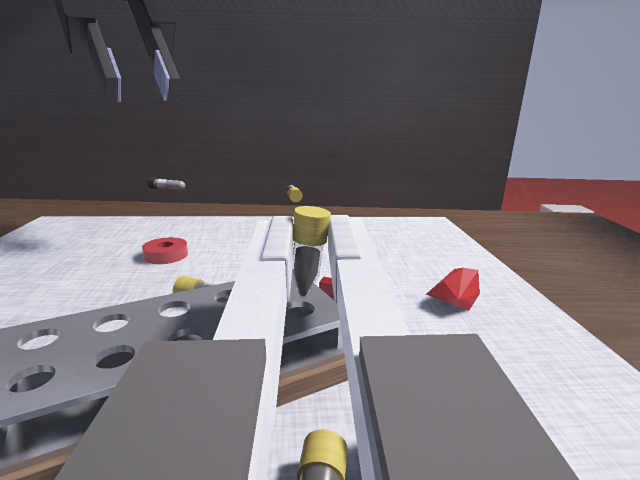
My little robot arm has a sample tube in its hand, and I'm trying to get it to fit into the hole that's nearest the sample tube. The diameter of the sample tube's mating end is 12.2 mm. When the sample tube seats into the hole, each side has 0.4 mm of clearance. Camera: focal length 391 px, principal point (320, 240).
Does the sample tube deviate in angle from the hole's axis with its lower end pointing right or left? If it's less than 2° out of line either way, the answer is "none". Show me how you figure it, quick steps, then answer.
Lower end at (302, 296)
30 mm back along its center line: (310, 232)
If it were straight, that would be at (303, 231)
The difference has a component of 7.0 px right
At about 2.43 px/mm, that's 7.0 / 2.43 = 2.9 mm
Its top leans asin(2.9 / 30) = 6° that way, so its lower end points left
=> left
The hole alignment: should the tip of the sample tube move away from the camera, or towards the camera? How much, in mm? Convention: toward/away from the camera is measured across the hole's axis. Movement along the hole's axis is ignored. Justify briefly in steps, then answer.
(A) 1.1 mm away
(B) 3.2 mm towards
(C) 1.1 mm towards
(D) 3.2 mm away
Lower end at (302, 296), hole at (299, 308)
Gap along the axis ≈ 4.4 mm
Pushed straight in, it lands at (302, 304)
Its miss has a component of 3.8 px away from the camera
Scale that way ≈ 1.17 px/mm
Offset = 3.8 / 1.17 = 3.2 mm
=> B
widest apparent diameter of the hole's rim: 30 px
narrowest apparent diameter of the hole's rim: 15 px
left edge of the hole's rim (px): (284, 308)
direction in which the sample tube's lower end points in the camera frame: [-0.12, 0.93, 0.35]
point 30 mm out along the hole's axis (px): (300, 244)
